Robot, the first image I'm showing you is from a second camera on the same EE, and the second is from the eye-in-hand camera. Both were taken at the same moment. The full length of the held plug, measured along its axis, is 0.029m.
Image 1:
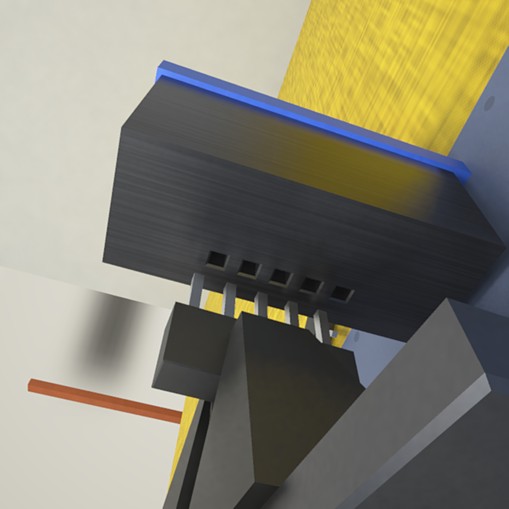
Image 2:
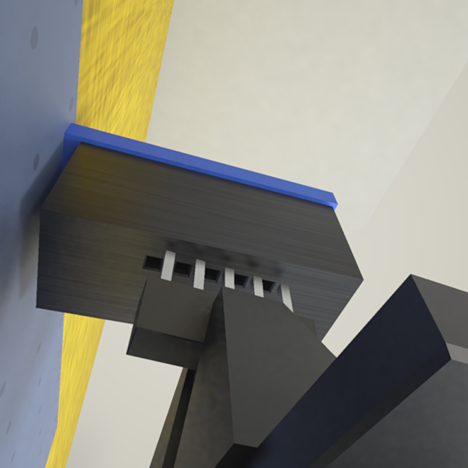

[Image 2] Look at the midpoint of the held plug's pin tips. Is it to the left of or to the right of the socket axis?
Right
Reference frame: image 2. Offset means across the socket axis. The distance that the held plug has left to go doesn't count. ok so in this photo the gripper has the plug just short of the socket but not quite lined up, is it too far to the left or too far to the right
too far to the right
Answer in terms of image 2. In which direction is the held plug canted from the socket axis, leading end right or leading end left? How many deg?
Right, 2°
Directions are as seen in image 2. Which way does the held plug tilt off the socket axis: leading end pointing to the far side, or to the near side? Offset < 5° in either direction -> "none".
none
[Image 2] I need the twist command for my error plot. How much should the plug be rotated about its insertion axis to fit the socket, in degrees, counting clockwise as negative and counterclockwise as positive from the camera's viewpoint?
4°
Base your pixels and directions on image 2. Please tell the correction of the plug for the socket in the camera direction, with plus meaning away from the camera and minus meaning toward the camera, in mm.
+4 mm
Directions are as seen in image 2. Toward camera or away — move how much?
4 mm away from the camera.
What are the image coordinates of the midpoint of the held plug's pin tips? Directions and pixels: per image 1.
(261, 296)
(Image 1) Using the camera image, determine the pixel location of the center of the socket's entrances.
(280, 278)
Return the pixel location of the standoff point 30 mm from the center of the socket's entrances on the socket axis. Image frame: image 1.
(281, 379)
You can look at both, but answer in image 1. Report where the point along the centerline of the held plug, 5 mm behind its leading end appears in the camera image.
(260, 310)
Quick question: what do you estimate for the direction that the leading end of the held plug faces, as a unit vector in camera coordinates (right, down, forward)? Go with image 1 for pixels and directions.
[0.01, -0.61, 0.79]
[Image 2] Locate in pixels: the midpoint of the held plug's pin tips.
(227, 271)
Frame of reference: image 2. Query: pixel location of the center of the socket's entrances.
(210, 275)
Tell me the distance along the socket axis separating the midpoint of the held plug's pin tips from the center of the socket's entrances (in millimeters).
3 mm
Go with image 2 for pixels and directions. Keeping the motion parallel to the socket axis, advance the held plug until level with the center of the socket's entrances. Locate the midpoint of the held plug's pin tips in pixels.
(227, 265)
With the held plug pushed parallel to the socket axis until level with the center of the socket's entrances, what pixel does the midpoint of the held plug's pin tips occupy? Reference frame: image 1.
(261, 289)
